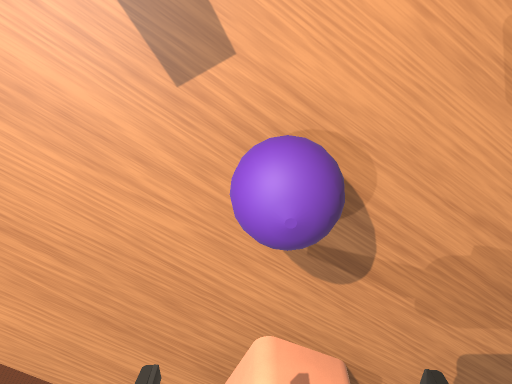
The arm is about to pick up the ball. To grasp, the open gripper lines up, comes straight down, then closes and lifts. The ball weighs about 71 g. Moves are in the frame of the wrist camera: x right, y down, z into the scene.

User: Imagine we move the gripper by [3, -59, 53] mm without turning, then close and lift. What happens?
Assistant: It's held firmly, and lifts cleanly.

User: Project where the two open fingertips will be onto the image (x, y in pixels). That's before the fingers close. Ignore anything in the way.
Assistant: [195, 205] and [377, 206]

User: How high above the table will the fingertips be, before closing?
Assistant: 38 mm
